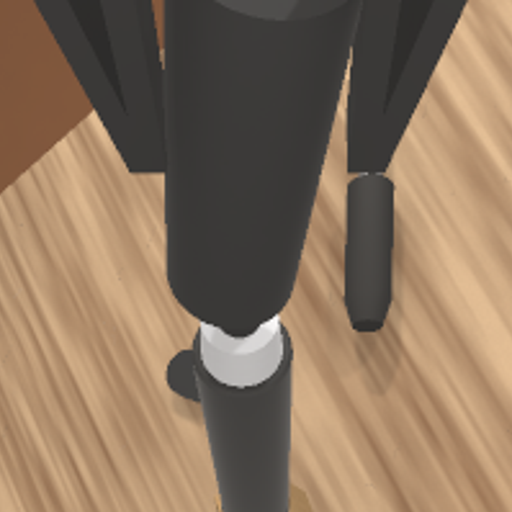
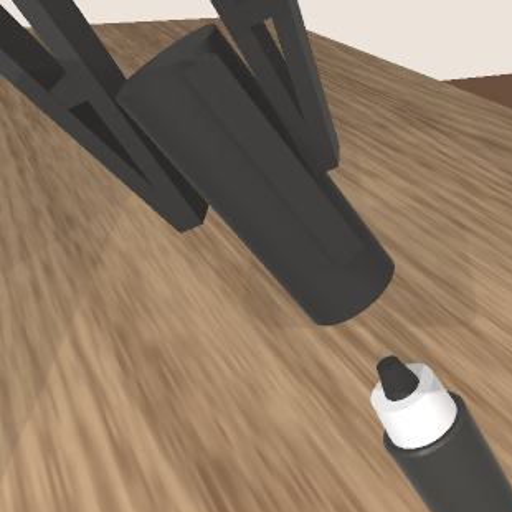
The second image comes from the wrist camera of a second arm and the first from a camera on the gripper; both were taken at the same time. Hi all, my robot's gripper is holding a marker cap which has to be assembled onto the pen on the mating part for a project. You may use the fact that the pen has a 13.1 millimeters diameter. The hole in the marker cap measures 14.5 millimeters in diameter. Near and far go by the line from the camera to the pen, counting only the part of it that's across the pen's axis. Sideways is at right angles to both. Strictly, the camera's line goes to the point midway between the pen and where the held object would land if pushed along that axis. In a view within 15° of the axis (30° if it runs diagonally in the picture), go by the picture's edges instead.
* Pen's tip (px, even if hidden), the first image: (237, 295)
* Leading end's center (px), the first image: (230, 272)
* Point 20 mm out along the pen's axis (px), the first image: (228, 194)
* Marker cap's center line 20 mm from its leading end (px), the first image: (244, 151)
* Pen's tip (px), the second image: (387, 363)
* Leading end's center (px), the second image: (353, 290)
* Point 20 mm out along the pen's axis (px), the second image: (328, 269)
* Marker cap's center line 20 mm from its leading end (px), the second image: (273, 193)
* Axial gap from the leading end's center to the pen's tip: 12.3 mm
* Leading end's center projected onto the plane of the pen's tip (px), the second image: (387, 345)
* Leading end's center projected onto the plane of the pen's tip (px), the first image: (236, 327)
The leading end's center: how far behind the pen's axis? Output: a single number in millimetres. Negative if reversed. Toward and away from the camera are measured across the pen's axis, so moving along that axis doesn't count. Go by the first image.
-5.0
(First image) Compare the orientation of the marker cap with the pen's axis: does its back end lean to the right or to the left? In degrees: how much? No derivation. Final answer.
7 degrees right
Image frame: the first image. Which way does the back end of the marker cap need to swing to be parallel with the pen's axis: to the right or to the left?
Left
